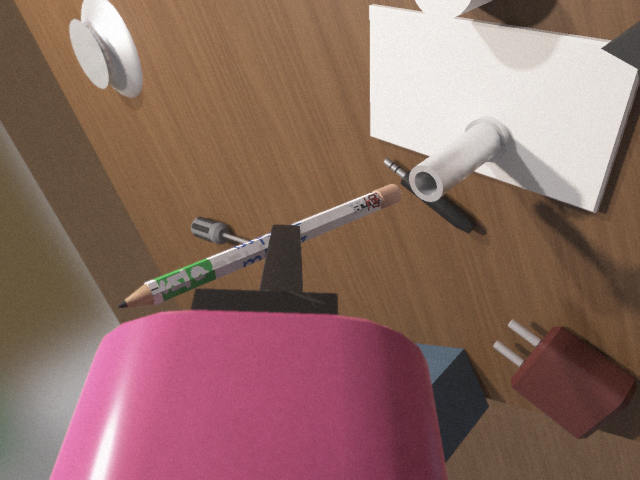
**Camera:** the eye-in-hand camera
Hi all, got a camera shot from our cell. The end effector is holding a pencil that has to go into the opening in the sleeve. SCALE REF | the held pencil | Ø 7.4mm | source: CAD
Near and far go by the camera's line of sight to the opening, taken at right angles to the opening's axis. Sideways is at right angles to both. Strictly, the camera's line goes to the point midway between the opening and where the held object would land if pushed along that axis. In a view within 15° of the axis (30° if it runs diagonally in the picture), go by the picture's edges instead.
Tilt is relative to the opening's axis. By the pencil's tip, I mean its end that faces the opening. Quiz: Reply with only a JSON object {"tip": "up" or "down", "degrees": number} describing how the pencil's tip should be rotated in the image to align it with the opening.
{"tip": "up", "degrees": 10.2}

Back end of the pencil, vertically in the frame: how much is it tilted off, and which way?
10.2°, up

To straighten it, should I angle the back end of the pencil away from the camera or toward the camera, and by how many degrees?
Toward the camera, 2.6 degrees

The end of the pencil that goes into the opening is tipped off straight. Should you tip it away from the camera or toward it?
away

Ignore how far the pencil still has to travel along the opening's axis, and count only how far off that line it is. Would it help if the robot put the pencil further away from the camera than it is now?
No

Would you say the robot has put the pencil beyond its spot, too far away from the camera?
Yes

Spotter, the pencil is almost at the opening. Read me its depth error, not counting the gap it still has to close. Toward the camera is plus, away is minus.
-13 mm
